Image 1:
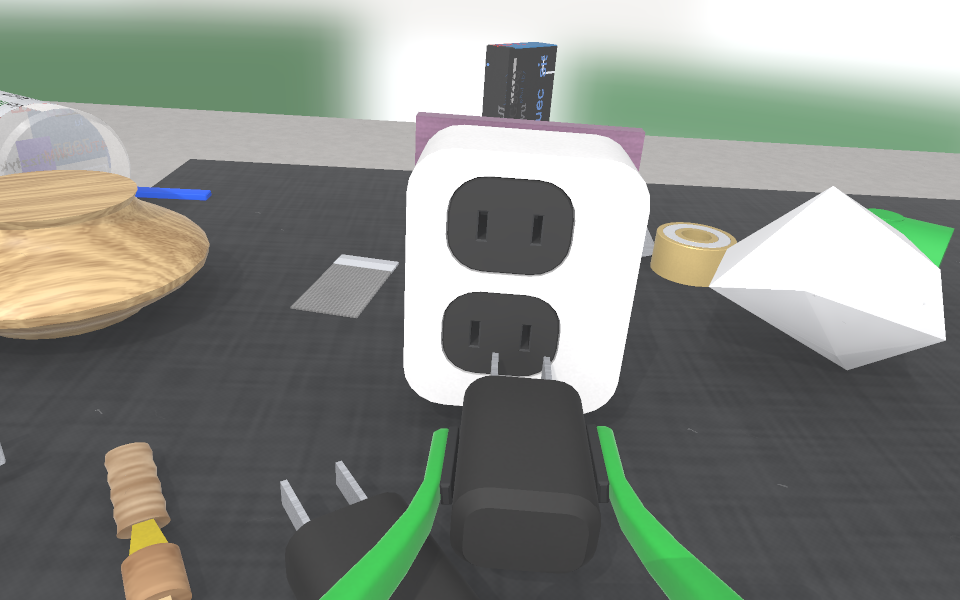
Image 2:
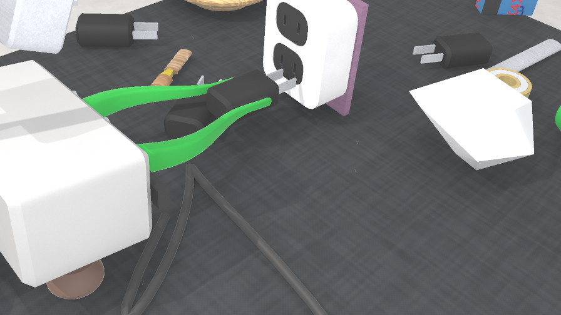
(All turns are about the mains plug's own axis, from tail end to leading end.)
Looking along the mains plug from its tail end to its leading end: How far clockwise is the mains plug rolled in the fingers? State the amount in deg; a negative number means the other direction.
7
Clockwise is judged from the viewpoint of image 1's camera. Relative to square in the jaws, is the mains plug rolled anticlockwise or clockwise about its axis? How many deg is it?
clockwise, 7°
